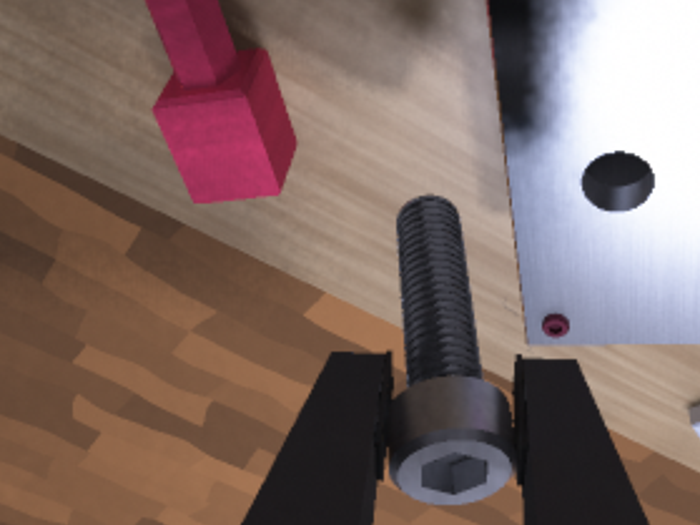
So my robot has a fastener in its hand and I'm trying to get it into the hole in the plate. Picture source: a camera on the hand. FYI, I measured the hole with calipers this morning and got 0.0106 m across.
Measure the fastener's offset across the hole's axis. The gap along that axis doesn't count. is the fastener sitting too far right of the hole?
no
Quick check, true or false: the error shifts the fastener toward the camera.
False
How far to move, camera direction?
8.9 mm toward the camera.
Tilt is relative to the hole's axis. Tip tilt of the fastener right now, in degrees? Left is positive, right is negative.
+13°
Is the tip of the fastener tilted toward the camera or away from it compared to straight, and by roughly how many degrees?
Toward the camera, 2°
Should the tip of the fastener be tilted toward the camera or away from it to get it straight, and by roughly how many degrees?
Away from the camera, 2°
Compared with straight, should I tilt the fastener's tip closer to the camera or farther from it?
Farther from the camera.
